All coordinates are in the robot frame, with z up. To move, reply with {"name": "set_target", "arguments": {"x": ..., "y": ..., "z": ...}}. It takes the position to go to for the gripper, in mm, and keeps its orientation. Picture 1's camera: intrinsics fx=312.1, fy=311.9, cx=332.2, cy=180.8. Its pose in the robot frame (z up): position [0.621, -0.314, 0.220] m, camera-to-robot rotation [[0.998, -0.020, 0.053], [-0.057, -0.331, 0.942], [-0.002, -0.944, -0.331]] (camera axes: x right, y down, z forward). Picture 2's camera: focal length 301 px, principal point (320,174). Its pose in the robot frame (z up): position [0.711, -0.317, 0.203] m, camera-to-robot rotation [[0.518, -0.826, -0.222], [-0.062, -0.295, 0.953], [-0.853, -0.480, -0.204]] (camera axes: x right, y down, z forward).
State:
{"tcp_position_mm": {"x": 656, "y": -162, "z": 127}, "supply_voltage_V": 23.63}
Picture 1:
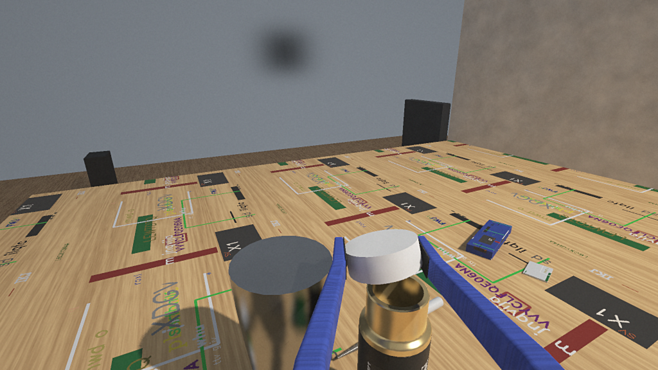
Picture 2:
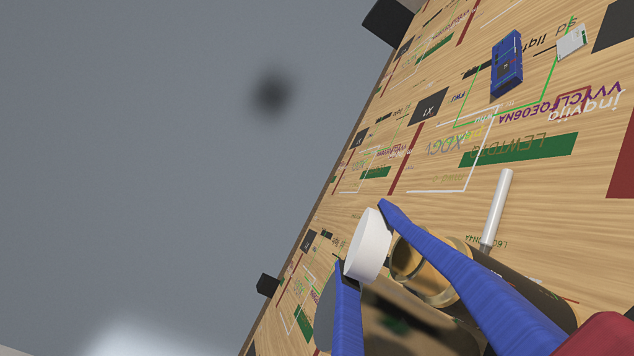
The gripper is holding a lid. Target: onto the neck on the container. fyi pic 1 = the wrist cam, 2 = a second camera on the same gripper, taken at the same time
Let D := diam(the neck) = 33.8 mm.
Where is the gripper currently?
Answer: {"x": 656, "y": -162, "z": 127}
